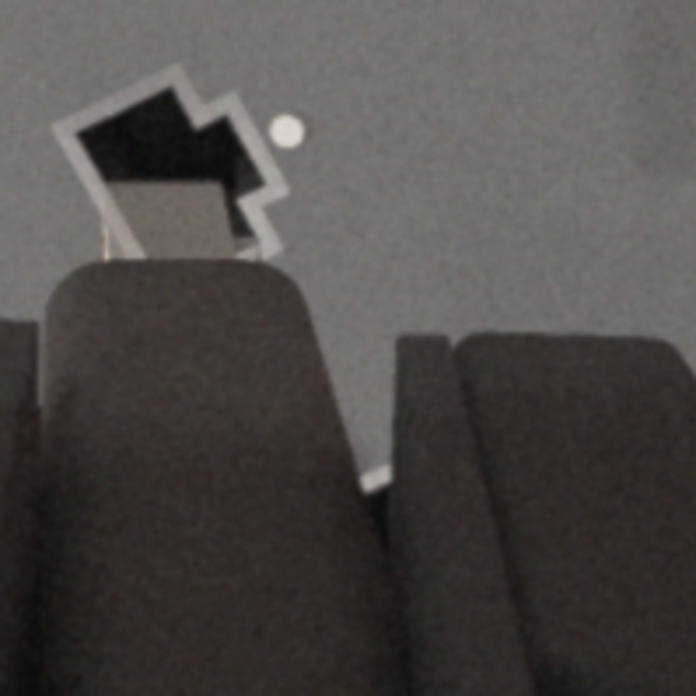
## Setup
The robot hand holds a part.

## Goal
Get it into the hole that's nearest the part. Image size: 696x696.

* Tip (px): (160, 278)
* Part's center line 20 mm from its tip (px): (180, 440)
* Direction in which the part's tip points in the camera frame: [0.00, -0.22, 0.98]
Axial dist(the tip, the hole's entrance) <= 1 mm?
No
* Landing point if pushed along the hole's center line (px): (167, 187)
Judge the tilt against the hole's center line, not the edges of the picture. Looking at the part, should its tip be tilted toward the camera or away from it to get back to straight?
toward
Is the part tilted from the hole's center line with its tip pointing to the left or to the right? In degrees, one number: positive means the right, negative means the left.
-5
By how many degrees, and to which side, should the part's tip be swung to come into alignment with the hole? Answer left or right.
5 degrees, right
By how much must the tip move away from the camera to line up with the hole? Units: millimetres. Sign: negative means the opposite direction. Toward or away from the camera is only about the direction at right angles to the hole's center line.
0.0
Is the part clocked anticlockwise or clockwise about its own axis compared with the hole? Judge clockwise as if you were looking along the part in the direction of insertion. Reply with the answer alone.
Clockwise
